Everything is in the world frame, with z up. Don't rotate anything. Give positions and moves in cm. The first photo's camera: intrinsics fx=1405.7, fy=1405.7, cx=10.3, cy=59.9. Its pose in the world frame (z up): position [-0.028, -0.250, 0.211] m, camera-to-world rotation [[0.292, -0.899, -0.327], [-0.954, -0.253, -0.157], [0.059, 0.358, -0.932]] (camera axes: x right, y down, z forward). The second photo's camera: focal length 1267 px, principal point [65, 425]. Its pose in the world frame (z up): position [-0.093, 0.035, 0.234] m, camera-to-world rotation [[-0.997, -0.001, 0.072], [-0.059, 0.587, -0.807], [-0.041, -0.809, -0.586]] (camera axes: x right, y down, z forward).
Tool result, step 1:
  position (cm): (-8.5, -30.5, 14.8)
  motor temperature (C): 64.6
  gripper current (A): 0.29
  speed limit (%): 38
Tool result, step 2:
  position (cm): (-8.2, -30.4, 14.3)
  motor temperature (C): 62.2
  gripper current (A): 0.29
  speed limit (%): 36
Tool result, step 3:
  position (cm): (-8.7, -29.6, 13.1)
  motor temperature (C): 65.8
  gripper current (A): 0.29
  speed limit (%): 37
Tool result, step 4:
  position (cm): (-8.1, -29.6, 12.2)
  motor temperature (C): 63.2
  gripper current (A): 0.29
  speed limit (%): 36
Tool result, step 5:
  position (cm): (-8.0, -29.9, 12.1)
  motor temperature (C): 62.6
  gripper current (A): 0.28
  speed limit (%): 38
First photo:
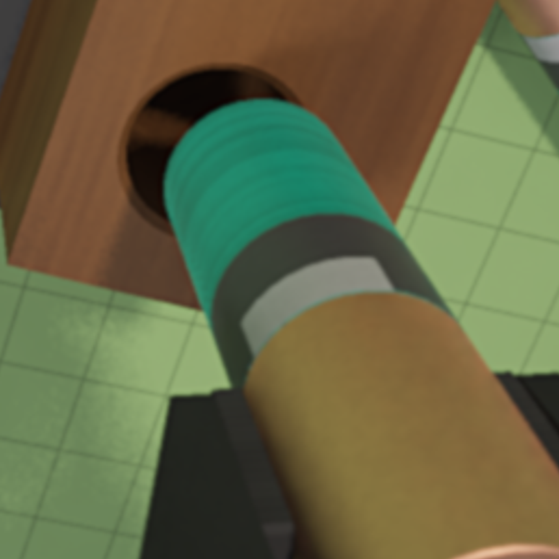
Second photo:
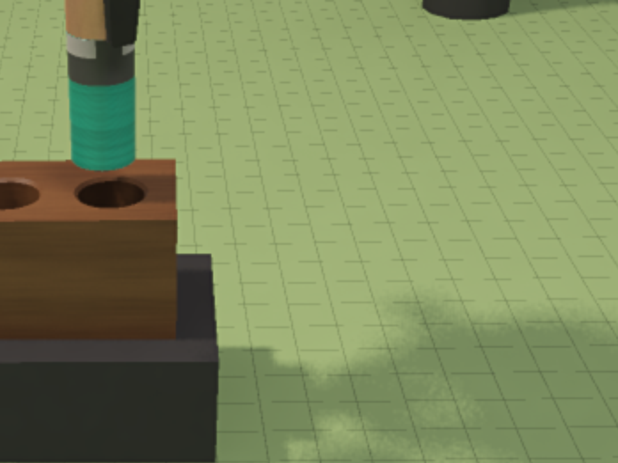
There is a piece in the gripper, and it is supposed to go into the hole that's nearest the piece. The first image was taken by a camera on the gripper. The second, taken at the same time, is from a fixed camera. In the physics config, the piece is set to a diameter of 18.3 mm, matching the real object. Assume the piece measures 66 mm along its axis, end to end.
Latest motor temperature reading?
62.6 C
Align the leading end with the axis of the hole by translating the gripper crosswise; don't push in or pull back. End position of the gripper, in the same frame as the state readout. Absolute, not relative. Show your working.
Now at (-8.0, -29.9, 12.1)
Move by (-0.2, 0.1, 0.0)
x: -8.0 - 0.2 = -8.2
y: -29.9 + 0.1 = -29.8
z: 12.1 + 0.0 = 12.1
=> (-8.2, -29.8, 12.1)
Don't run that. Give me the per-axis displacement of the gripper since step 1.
(0.5, 0.6, -2.7)
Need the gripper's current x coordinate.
-8.0 cm
